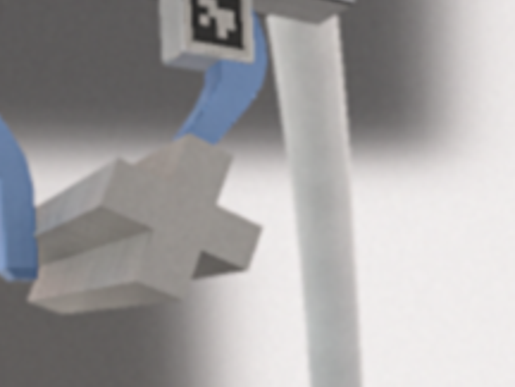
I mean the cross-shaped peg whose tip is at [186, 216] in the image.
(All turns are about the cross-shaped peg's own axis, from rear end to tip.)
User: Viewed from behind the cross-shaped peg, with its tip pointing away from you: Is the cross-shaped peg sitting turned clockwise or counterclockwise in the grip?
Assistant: Counterclockwise

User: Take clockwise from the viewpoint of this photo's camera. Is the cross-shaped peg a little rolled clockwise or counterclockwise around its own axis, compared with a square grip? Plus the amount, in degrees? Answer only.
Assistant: Clockwise, 22.0°

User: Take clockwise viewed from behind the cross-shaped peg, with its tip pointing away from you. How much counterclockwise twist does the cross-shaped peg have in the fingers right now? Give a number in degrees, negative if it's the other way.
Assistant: 22.0
